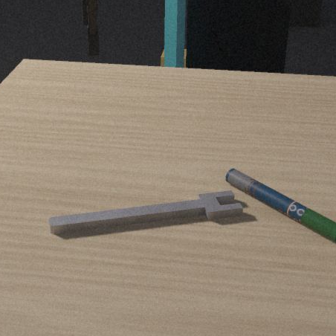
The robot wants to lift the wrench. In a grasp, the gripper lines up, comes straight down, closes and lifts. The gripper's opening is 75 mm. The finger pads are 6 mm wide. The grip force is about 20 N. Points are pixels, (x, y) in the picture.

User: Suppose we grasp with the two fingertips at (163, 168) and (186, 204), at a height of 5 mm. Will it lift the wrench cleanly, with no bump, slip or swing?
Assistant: No.
